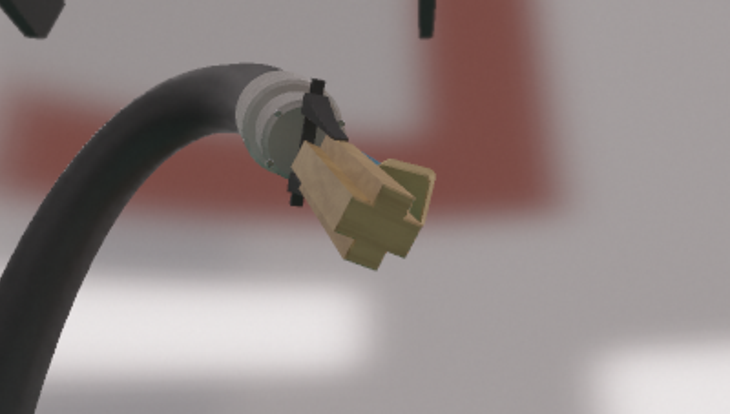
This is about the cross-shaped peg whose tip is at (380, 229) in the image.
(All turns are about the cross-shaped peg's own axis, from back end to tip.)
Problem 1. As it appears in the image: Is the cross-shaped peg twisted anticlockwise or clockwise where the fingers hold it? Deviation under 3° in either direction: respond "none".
clockwise
